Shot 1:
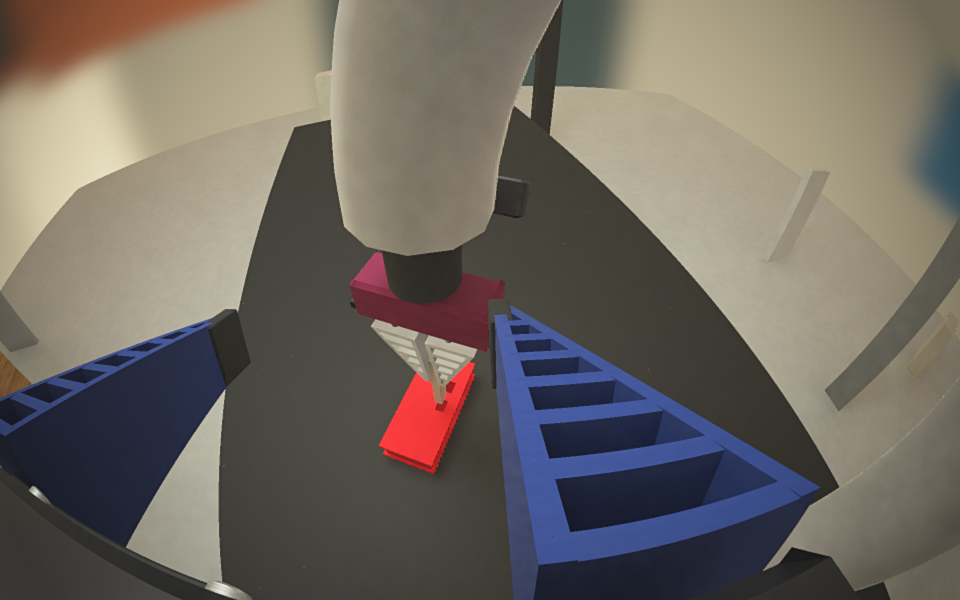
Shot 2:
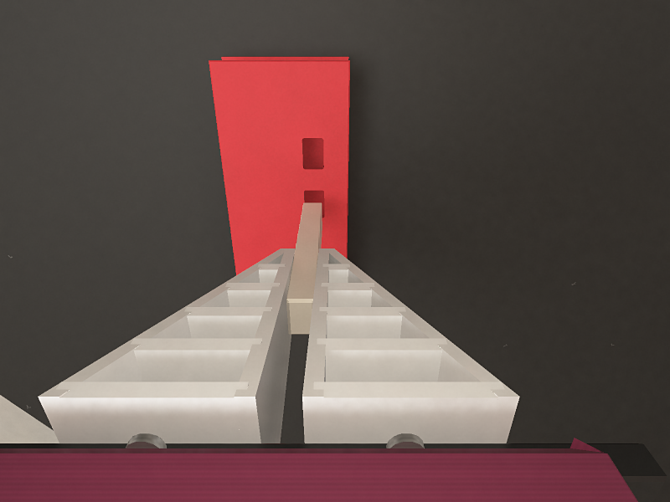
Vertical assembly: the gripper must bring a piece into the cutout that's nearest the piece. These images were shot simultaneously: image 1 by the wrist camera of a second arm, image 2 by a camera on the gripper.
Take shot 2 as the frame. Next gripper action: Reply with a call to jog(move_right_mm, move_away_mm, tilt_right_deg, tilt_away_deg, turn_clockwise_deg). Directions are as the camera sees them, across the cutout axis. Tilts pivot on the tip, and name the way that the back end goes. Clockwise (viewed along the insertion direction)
jog(0.0, 0.4, 0, 0, 0)
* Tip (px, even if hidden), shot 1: [440, 398]
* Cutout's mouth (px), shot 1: [441, 405]
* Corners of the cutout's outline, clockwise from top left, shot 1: [439, 398], [448, 401], [443, 412], [434, 409]
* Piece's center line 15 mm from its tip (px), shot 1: [439, 388]
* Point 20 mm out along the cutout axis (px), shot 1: [439, 393]
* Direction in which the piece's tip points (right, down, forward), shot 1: [-0.02, 0.70, 0.71]
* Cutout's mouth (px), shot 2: [314, 204]
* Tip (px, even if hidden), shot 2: [313, 215]
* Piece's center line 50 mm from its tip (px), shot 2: [303, 296]
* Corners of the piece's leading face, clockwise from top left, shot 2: [304, 203], [320, 203], [321, 227], [305, 227]
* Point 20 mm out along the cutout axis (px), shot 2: [311, 226]
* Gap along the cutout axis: 11.6 mm
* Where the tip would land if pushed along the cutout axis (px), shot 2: [314, 203]
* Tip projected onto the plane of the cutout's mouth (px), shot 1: [441, 405]
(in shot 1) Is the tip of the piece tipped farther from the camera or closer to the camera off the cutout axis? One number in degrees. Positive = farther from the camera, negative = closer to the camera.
0
